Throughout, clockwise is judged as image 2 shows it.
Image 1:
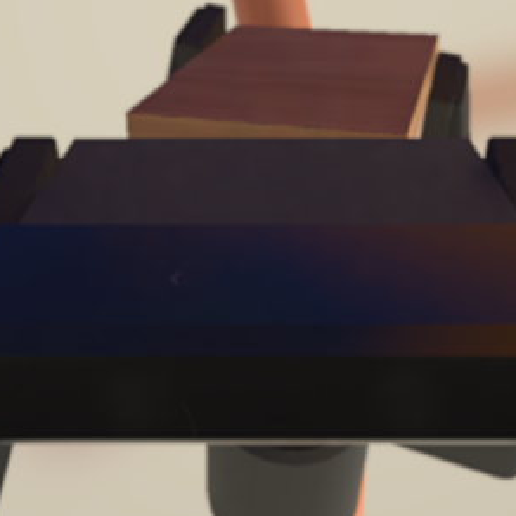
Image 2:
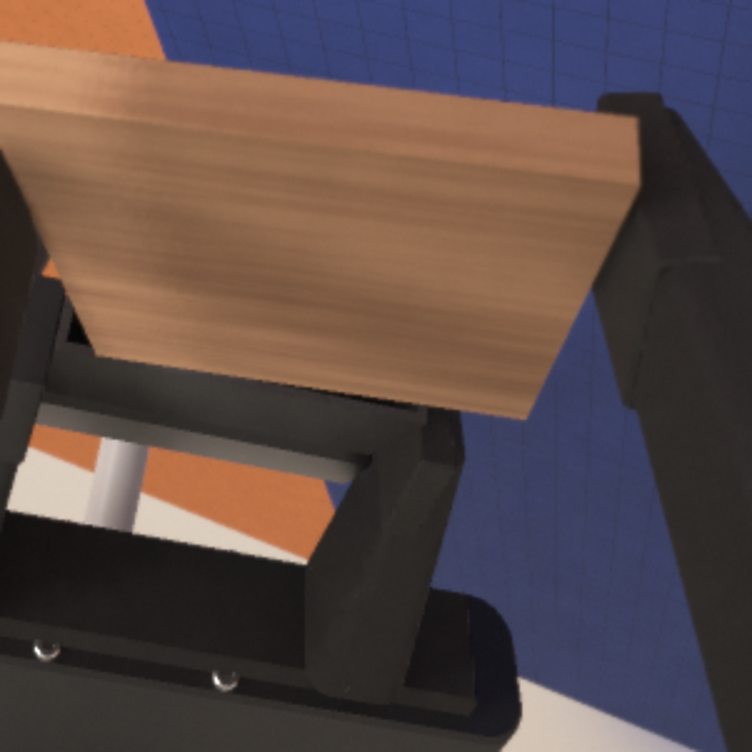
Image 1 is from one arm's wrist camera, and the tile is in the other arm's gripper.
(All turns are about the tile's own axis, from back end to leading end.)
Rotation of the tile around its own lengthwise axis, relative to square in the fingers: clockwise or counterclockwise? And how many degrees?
9.4 degrees clockwise
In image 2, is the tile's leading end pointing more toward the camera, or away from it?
Away
